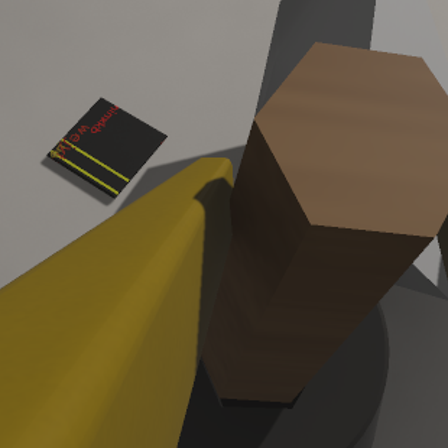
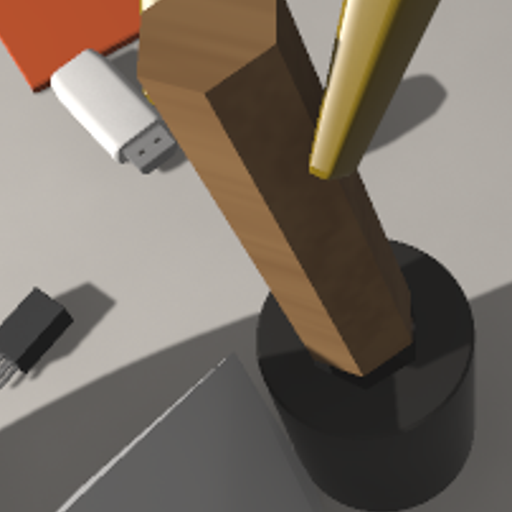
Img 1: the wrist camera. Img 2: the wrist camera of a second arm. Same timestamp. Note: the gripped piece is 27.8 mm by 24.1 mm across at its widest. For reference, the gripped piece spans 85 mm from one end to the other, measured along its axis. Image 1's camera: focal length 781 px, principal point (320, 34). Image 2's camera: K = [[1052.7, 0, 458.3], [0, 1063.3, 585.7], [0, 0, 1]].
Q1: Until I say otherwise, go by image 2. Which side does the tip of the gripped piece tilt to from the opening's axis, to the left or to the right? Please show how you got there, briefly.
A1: Tip at (362, 325)
50 mm back along its center line: (285, 178)
If it were straight, that would be at (334, 199)
The difference has a component of 44.6 px to the left
At about 5.22 px/mm, that's 44.6 / 5.22 = 8.5 mm
Its top leans asin(8.5 / 50) = 10° that way, so its tip points to the right
Final answer: Right
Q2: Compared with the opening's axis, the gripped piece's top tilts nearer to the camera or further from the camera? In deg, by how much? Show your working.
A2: If it were straight, the gripped piece would be seen about 28° from end-on
It's seen about 38° from end-on
Its top leans 38 - 28 = 10° further from the camera, so its tip points nearer to the camera
Final answer: 10° further
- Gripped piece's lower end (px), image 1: (259, 336)
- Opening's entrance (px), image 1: (261, 343)
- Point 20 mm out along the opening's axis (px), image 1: (253, 312)
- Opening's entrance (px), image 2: (363, 335)
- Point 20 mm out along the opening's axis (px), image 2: (354, 292)
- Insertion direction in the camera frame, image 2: [0.01, 0.24, 0.97]
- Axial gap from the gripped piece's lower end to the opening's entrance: 5.0 mm
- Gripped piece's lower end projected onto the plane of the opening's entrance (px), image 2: (364, 335)
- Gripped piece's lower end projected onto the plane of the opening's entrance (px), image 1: (260, 343)
